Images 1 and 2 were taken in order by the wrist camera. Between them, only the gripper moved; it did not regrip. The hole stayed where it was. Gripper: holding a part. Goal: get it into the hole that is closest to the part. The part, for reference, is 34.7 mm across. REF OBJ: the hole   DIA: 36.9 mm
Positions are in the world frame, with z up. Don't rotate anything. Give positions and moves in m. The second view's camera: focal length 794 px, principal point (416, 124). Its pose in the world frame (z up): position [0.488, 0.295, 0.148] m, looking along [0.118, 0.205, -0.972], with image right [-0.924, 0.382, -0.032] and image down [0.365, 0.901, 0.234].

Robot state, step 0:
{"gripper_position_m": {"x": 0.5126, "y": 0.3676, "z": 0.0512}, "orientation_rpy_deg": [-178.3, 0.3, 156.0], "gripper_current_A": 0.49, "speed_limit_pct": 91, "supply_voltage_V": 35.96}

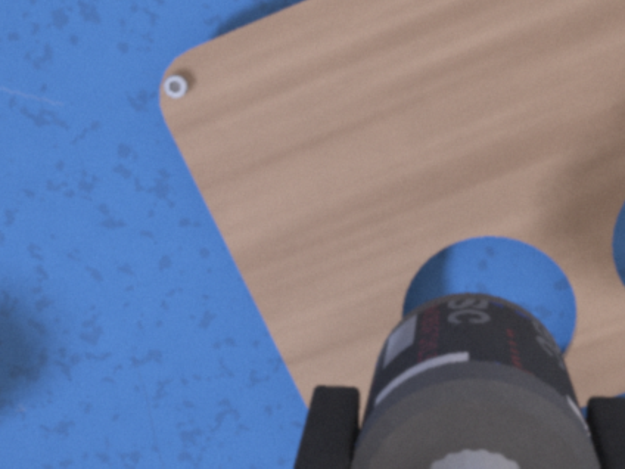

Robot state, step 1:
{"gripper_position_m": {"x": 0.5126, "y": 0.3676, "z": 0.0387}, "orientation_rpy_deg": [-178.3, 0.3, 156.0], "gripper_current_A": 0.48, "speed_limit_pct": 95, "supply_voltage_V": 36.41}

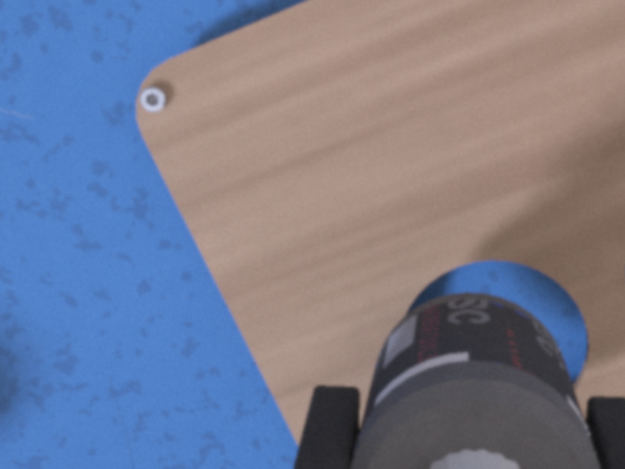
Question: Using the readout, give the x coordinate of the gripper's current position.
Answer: 0.5126
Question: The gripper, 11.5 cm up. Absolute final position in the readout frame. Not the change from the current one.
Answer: {"x": 0.5126, "y": 0.3676, "z": 0.1537}
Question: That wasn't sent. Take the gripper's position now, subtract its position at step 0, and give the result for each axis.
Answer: {"x": 0.0000, "y": 0.0000, "z": -0.0125}
